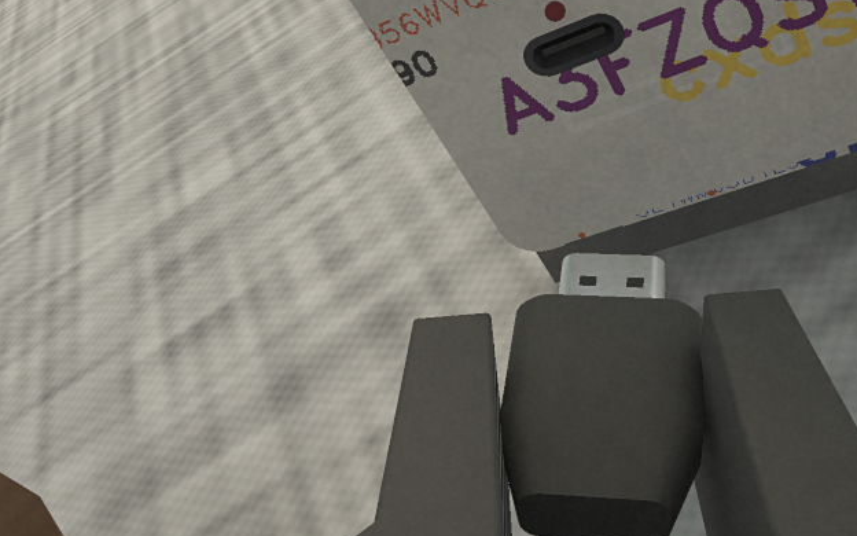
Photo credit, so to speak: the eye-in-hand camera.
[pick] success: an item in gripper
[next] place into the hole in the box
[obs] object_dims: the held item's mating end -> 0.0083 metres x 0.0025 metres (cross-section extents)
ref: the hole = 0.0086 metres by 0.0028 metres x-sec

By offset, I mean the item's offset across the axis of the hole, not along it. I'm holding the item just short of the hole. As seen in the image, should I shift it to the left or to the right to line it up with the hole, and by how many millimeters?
To the left, 4.4 mm
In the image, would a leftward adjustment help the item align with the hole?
Yes
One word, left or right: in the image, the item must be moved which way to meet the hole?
left
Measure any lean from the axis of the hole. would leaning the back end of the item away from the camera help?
no
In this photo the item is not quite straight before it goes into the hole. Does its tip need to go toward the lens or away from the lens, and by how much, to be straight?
Away from the lens, 2°
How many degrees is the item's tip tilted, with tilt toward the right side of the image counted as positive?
3°
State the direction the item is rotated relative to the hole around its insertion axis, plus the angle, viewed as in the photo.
clockwise, 23°
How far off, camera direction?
2.4 mm too far from the camera.
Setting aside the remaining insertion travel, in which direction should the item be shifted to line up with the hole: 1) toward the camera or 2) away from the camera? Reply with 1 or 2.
1
